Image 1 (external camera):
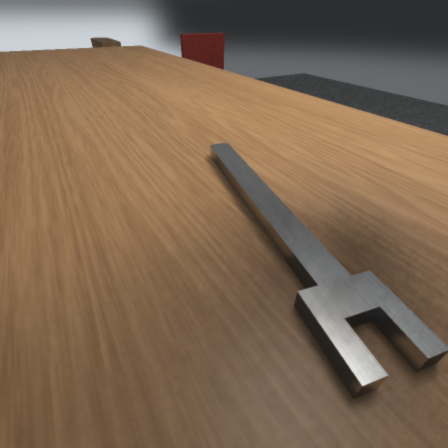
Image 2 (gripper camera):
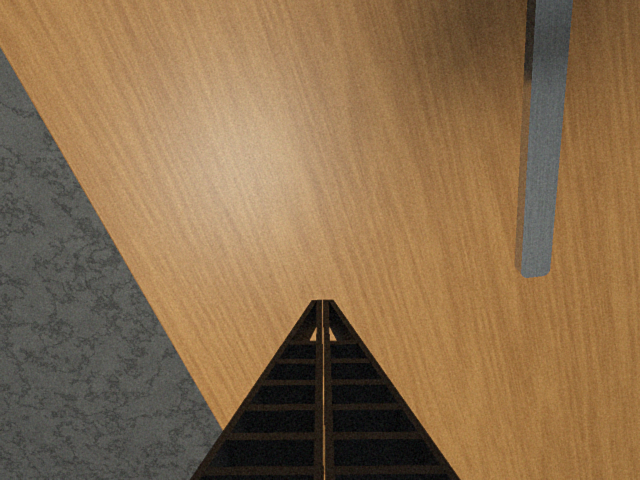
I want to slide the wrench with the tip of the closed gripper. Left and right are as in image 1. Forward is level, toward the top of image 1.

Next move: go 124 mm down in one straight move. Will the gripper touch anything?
No
